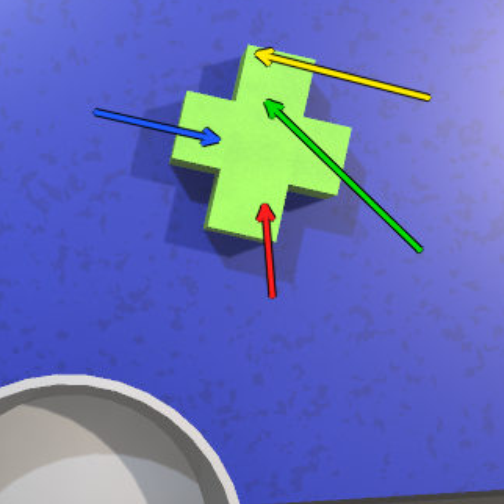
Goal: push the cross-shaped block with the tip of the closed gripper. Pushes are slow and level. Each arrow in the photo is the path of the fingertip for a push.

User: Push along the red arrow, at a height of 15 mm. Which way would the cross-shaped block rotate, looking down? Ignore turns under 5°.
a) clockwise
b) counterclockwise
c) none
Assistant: c
